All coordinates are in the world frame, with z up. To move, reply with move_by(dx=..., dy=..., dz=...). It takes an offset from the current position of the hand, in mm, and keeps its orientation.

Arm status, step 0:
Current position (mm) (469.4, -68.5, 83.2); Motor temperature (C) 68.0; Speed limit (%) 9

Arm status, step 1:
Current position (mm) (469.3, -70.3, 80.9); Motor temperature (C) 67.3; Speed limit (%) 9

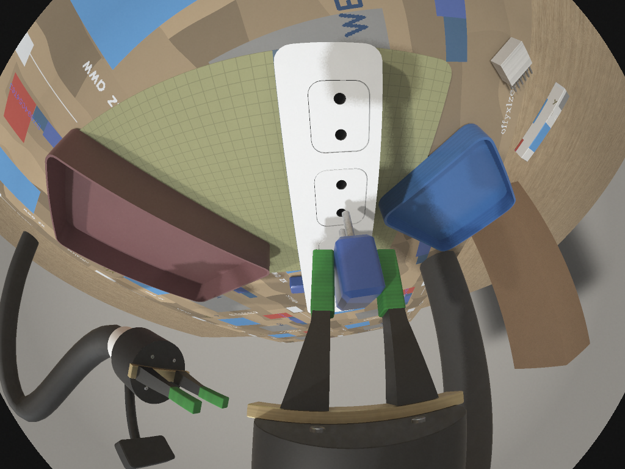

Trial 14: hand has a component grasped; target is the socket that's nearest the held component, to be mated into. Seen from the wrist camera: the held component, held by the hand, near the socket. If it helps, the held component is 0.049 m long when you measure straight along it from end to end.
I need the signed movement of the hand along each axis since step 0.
(-0.1, -1.8, -2.3)

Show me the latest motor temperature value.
67.3 C

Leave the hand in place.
move_by(dx=0.0, dy=0.0, dz=0.0)
